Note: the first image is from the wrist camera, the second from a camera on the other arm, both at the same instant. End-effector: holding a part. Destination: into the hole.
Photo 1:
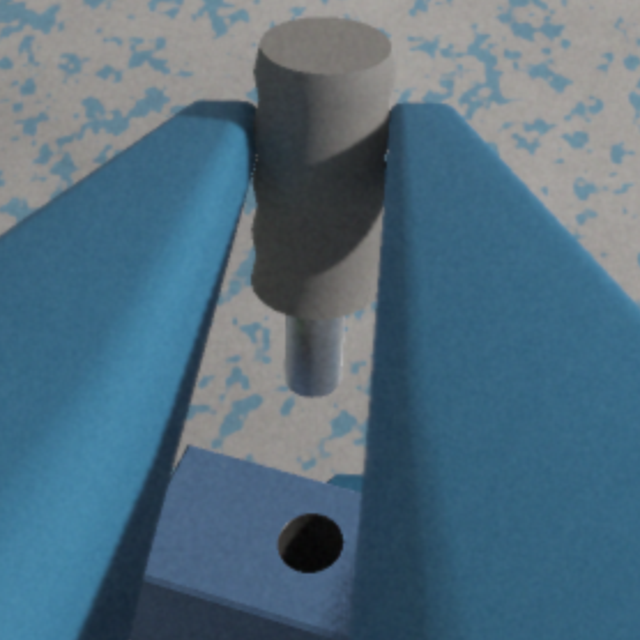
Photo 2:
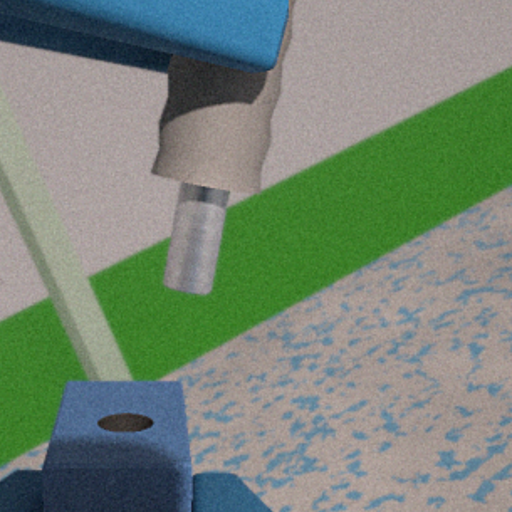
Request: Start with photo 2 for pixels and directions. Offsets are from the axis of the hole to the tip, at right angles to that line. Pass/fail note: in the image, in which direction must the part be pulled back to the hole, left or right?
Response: Left
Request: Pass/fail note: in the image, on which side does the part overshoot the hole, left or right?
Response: Right
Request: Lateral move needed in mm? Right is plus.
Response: -7.1 mm
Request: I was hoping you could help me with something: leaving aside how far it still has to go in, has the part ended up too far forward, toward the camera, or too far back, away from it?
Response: back
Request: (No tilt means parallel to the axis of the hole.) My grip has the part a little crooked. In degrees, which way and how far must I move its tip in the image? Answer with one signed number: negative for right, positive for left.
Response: -10°
